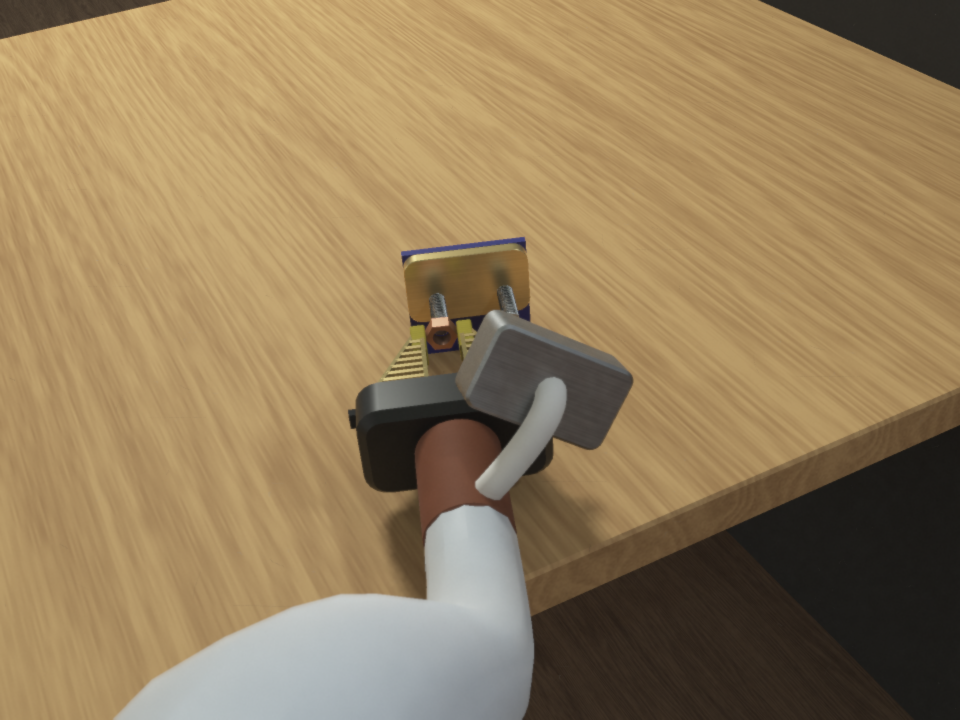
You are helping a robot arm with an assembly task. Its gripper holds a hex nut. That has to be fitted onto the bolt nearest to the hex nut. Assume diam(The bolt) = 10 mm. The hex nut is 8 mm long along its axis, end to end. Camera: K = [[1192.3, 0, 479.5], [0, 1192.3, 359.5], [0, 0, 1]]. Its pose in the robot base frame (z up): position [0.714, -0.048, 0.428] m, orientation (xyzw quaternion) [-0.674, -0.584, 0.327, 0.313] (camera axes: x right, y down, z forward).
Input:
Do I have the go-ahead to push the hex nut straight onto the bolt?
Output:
Yes. It's lined up and straight, so slide it straight on.

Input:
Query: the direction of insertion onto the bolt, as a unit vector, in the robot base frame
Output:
[-1.00, 0.00, 0.00]

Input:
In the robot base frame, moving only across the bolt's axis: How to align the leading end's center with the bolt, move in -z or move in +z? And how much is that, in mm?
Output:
0 mm

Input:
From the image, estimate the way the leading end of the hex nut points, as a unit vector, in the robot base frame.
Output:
[-1.00, 0.03, 0.02]

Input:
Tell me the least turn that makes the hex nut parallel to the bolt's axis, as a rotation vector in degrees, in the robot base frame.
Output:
[0, -1, 2]

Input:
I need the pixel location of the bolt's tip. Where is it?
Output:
(440, 328)

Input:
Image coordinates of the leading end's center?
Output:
(441, 328)

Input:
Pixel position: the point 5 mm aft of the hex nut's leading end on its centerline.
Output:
(441, 334)

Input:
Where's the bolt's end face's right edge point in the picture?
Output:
(449, 327)

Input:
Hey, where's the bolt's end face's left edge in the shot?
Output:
(432, 329)

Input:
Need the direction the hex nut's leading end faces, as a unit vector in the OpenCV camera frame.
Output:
[-0.08, -0.60, 0.79]

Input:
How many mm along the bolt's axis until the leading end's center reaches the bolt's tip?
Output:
0 mm

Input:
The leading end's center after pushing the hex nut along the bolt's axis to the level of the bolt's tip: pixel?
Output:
(440, 328)

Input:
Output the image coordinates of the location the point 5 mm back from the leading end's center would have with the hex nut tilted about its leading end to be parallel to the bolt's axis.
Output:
(441, 333)
